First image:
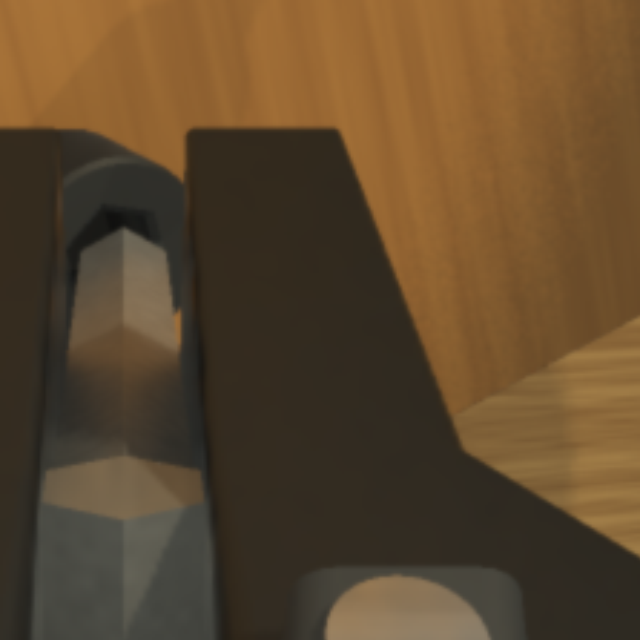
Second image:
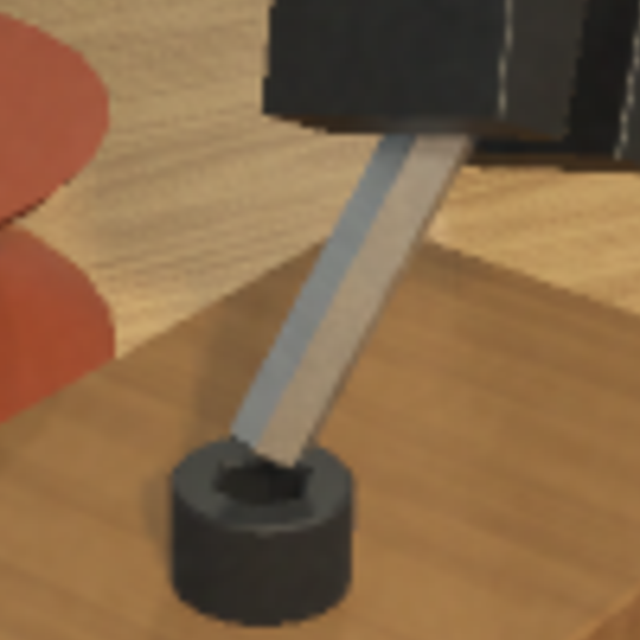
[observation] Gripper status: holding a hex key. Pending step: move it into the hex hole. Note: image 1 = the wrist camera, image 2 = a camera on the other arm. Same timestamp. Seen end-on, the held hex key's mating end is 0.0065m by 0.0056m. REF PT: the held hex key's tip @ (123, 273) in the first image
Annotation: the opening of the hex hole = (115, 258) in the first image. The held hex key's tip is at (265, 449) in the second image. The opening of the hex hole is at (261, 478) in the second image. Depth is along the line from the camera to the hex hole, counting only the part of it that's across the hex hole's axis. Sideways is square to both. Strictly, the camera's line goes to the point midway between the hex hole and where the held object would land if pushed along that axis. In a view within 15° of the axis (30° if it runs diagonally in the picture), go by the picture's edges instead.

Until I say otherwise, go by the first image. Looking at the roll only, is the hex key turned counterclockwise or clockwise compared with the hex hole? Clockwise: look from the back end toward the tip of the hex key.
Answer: clockwise
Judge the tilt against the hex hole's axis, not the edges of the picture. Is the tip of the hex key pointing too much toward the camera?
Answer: No
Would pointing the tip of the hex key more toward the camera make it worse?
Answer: No
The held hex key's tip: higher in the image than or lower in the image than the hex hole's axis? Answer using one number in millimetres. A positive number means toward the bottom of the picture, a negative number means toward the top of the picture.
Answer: 1
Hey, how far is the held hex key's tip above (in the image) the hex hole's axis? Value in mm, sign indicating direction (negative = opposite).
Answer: -1
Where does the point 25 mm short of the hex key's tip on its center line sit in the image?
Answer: (123, 379)
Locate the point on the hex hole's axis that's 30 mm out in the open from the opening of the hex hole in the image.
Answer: (374, 428)
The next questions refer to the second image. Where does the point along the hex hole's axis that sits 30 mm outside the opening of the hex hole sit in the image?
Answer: (267, 110)
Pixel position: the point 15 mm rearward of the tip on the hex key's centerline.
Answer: (356, 276)
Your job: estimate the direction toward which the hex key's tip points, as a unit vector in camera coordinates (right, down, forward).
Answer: [-0.44, 0.81, 0.38]
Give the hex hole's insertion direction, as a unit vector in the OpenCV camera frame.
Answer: [0.00, 0.81, 0.58]
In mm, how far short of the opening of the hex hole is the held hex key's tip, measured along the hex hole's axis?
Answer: 2 mm
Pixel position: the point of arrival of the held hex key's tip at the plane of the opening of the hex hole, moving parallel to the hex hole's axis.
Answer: (265, 474)
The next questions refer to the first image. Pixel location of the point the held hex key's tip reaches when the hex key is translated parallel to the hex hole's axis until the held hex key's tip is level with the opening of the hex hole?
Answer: (108, 263)
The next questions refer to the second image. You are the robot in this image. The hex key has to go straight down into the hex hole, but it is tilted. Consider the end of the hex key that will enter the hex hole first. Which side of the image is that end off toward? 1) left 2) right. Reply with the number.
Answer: 1
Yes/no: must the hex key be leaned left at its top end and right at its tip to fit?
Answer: yes
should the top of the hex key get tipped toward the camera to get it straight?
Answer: yes
